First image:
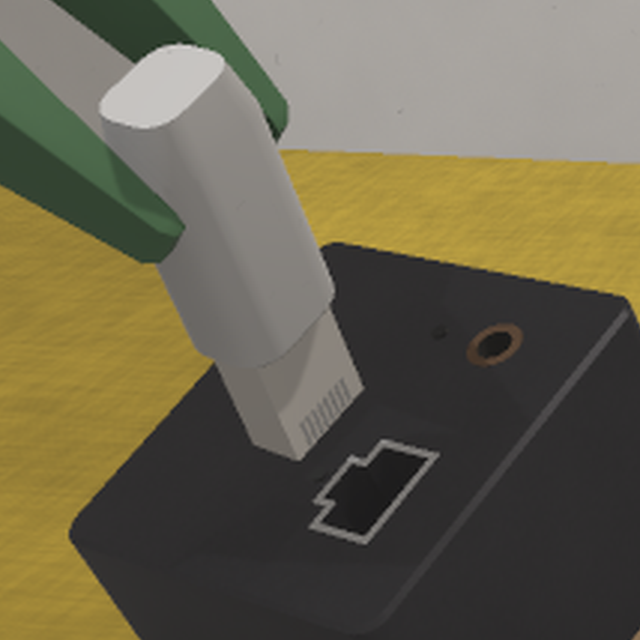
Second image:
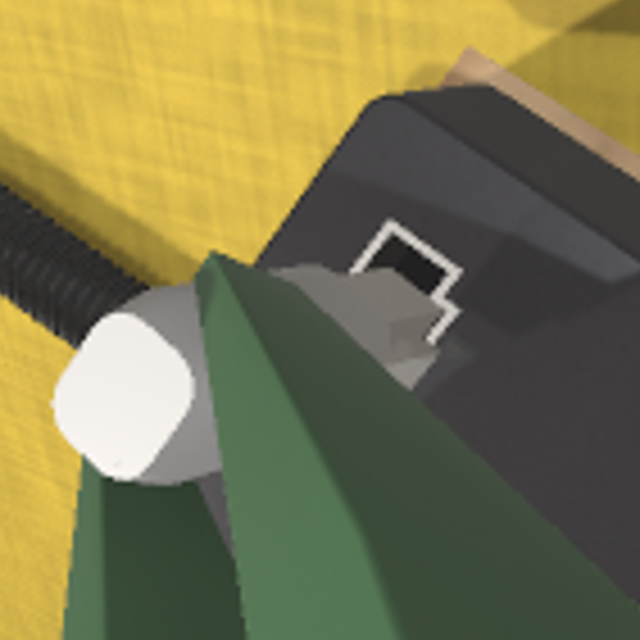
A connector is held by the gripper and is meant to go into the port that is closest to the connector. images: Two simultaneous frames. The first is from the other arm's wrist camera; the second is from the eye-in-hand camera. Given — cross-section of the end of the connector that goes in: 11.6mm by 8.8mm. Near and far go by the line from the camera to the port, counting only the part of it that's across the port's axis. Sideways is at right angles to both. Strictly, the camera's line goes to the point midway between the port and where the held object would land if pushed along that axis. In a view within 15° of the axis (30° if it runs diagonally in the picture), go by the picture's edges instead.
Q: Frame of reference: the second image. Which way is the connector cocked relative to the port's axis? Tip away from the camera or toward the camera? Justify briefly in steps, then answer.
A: Tip at x=381, y=334
30 mm back along its center line: x=227, y=371
If it were straight, that would be at x=267, y=392
The difference has a component of 27.1 px away from the camera
At about 11.38 px/mm, that's 27.1 / 11.38 = 2.4 mm
Its tail end leans asin(2.4 / 30) = 5° that way, so its tip points toward the camera
So: Toward
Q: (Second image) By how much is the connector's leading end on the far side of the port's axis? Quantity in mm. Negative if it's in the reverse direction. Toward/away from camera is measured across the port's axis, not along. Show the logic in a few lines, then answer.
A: The second image: tip at x=381, y=334, port at x=384, y=298
The first image: tip at x=309, y=418, port at x=374, y=490
Let g be the gap along the axis, d the offset away from the second image's camera, and s the offset downward in the second image
s ≈ 3.2 mm
In the second image it looks 1.7 mm out along the axis: 0.32 g + 0.95 d - 0.03 s = 1.7
In the first image it looks 10.3 mm out along the axis: 0.79 g + 0.05 d + 0.61 s = 10.3
Solving: g = 10.7 mm, d = -1.7 mm
So: -1.7
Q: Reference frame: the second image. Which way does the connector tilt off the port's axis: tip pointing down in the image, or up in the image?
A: Down
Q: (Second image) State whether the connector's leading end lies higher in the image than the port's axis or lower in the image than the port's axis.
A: Lower
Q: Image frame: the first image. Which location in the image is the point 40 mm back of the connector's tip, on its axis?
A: x=183, y=134
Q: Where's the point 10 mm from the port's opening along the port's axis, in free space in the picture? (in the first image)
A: x=337, y=427
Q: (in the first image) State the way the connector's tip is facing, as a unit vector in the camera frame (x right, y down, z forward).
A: [0.24, 0.69, 0.68]
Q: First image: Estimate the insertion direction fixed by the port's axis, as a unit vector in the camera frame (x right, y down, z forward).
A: [0.36, 0.70, 0.62]
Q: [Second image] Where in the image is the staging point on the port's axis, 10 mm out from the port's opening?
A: x=352, y=312
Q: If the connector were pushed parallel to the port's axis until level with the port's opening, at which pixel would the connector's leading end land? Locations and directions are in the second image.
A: x=414, y=318
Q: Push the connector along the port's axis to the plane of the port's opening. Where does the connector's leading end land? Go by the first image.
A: x=349, y=485
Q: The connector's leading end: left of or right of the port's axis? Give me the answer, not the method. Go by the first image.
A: Left
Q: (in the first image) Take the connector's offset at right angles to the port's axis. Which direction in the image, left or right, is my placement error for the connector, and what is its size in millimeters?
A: Left, 2.1 mm
